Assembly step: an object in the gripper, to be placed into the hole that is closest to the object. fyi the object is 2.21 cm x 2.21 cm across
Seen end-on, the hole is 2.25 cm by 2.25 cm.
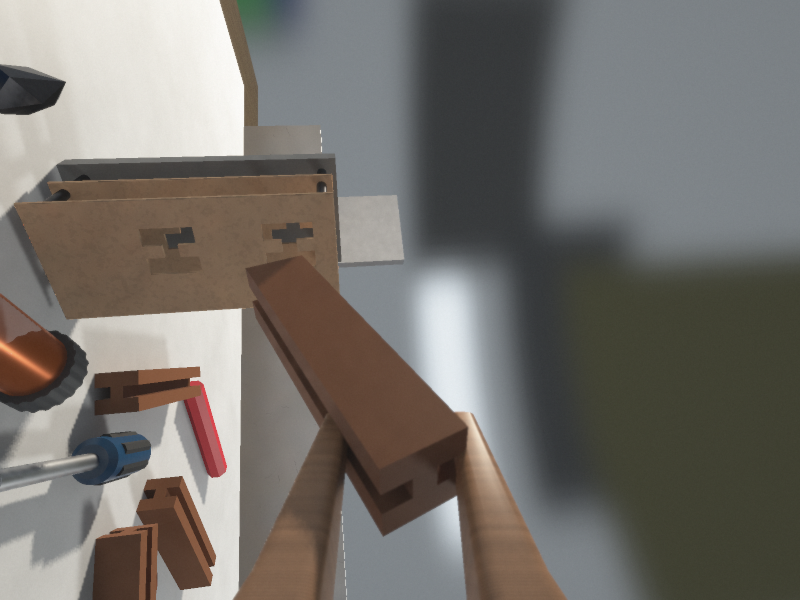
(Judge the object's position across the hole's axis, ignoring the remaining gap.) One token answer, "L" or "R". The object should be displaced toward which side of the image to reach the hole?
R
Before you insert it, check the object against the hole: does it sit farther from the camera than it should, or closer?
Farther
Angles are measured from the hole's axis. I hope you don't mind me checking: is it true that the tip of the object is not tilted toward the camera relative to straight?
Yes
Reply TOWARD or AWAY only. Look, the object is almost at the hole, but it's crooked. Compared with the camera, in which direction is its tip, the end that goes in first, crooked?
AWAY
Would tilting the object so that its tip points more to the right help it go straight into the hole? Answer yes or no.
yes
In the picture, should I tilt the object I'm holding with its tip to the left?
No
